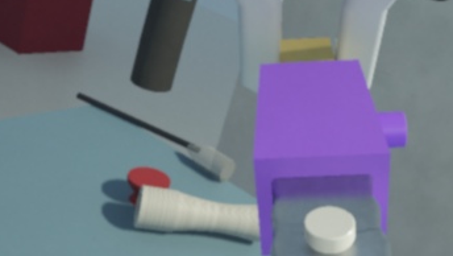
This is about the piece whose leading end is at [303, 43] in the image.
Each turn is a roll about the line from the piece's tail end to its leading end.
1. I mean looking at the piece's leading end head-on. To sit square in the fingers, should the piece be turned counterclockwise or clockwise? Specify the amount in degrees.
5 degrees counterclockwise
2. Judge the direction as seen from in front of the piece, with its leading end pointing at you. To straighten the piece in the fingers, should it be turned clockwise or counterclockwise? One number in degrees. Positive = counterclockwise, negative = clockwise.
+5
